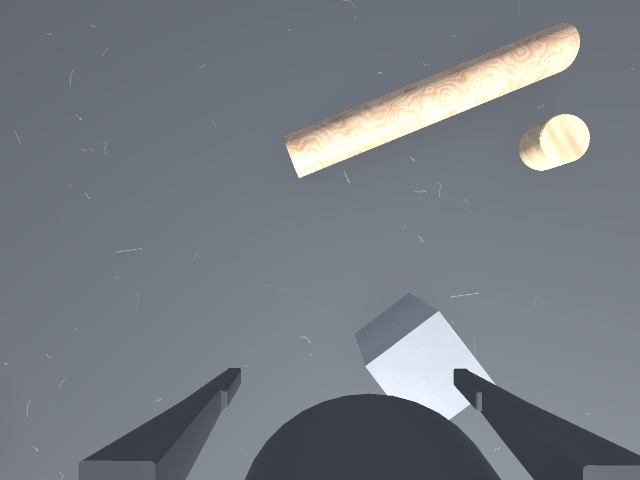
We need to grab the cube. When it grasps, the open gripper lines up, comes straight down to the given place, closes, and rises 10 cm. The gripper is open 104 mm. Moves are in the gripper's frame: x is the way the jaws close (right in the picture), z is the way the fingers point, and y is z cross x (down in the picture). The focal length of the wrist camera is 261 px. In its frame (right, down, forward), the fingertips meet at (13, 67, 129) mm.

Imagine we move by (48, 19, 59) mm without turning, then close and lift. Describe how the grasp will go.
It's held firmly, and lifts cleanly.

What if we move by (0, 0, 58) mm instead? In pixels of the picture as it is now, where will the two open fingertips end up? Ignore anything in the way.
(266, 334) and (412, 334)

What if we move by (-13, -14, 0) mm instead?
(214, 347) and (425, 347)

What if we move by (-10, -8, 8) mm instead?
(226, 353) and (425, 353)

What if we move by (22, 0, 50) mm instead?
(296, 338) and (449, 338)
